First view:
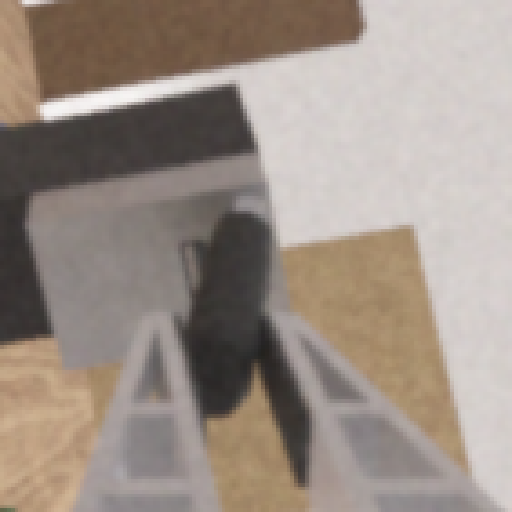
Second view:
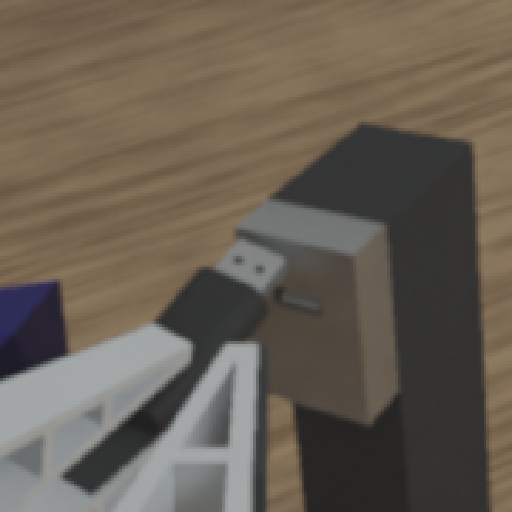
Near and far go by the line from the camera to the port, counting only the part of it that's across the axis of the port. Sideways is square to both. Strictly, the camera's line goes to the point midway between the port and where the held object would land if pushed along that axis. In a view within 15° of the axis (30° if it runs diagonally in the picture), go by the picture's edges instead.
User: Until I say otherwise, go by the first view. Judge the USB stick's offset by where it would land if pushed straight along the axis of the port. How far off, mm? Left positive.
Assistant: -10.3 mm
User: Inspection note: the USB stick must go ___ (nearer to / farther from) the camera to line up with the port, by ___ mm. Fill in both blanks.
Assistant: Farther from, 7.0 mm
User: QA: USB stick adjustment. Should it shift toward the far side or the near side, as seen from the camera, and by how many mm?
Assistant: Far side, 7.0 mm
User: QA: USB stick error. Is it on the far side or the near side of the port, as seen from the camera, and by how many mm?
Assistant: Near side, 7.0 mm
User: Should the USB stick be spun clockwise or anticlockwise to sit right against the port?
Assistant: anticlockwise
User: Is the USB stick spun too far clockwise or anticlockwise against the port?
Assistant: clockwise
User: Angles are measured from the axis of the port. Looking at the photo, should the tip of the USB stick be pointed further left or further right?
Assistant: It should be pointed further left.
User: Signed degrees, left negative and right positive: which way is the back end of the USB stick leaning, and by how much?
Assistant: -12.0°
